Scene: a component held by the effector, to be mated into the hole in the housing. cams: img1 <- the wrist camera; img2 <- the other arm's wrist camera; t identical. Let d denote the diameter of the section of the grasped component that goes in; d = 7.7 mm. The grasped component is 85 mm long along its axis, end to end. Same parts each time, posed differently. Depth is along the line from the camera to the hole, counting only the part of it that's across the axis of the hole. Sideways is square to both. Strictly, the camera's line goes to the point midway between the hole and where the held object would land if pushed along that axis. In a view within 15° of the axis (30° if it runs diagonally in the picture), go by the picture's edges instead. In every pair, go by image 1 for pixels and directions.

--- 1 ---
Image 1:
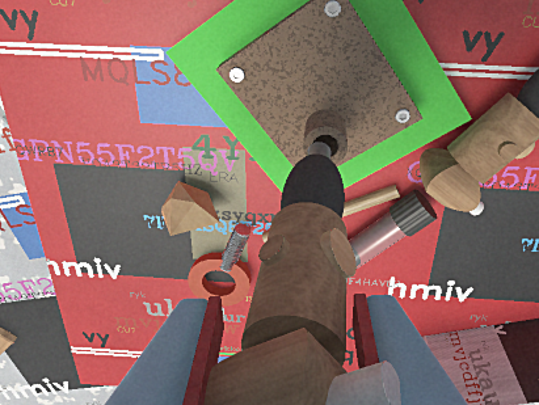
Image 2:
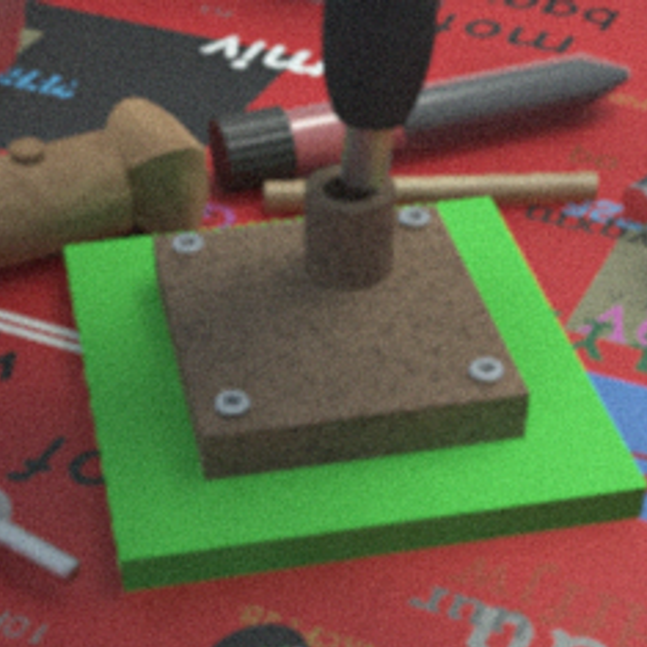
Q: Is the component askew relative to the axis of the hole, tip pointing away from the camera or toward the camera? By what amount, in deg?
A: toward, 3 degrees

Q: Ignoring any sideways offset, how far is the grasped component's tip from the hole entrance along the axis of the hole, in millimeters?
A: 2 mm

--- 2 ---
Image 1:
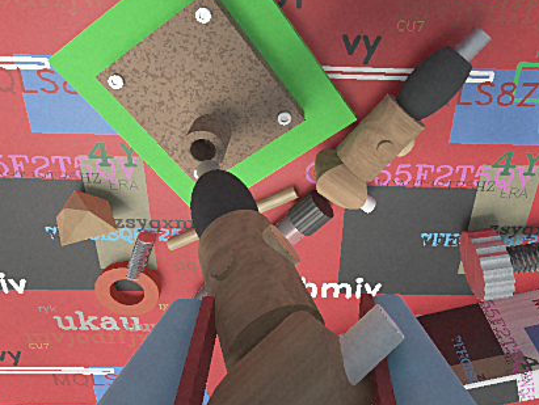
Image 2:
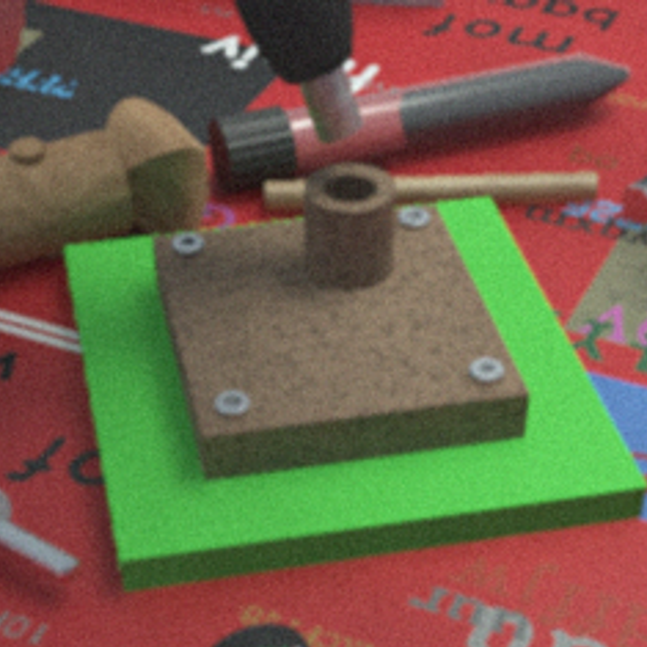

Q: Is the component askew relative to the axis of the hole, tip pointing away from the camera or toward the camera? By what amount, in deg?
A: away, 10 degrees

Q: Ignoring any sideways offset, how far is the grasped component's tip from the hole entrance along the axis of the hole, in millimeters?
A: 7 mm

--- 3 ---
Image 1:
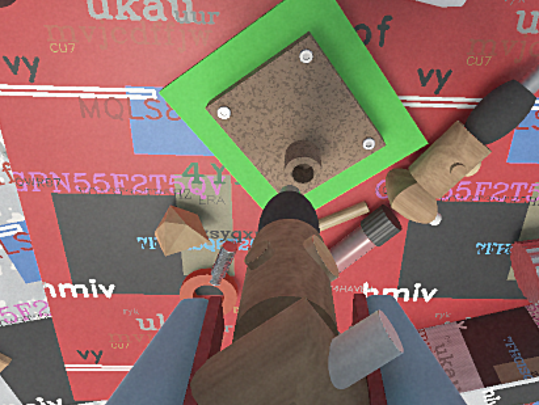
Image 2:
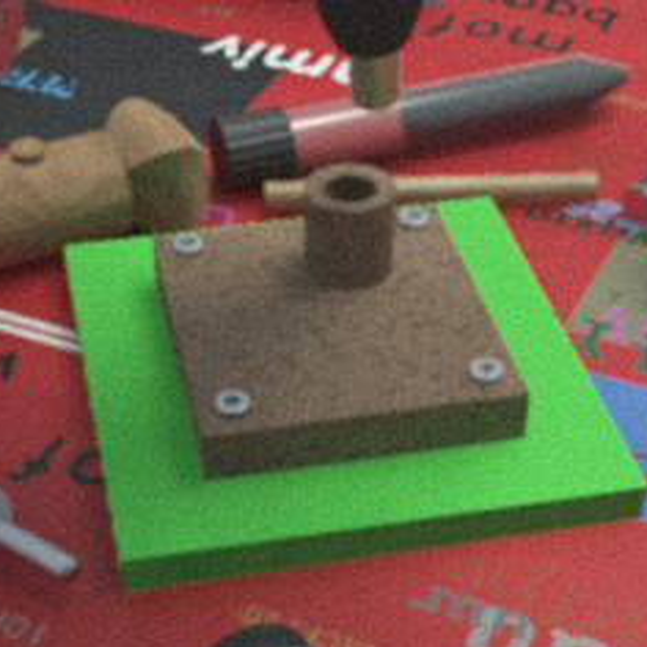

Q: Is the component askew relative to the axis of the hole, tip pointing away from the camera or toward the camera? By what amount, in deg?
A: away, 12 degrees

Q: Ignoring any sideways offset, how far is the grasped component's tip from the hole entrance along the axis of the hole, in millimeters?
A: 17 mm
